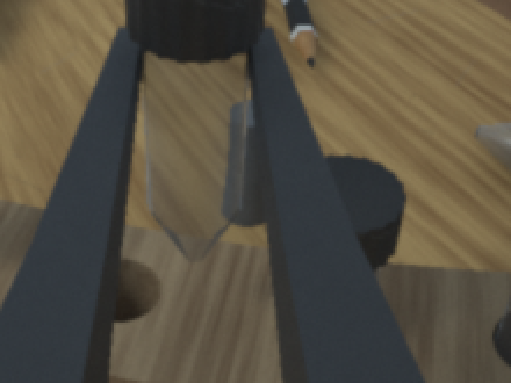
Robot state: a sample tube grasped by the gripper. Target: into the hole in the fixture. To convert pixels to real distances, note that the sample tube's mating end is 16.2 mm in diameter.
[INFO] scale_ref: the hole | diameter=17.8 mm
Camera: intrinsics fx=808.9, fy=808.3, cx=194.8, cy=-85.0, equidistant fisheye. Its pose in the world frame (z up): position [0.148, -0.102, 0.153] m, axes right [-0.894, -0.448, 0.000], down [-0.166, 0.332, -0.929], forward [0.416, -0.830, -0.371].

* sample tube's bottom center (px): (194, 254)
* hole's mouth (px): (117, 289)
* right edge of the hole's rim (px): (161, 288)
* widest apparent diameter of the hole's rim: 89 px
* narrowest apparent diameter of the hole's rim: 64 px
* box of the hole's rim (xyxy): [72, 258, 161, 322]
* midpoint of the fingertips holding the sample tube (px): (195, 40)
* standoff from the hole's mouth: 14.1 mm
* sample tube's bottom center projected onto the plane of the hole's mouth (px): (194, 302)

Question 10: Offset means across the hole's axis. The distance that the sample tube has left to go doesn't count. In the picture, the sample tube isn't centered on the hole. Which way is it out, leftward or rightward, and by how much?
Rightward, 15.2 mm

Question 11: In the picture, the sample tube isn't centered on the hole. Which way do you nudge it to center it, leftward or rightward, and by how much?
Leftward, 15.2 mm

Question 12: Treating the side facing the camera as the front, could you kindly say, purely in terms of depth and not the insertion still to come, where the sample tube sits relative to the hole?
In front of it

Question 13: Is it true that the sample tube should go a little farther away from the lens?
Yes

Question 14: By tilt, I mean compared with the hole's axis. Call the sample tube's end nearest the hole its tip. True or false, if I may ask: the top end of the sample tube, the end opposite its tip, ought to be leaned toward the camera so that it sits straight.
False

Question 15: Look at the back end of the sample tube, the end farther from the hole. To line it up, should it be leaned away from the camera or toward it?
Away

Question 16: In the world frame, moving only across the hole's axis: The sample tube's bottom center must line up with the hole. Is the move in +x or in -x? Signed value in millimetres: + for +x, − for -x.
15.2

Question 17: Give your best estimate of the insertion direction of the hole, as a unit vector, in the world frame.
[0.00, 0.00, -1.00]

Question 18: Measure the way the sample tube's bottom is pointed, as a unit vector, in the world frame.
[0.03, -0.06, -1.00]

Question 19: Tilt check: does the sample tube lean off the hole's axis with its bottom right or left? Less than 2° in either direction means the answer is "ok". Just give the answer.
ok
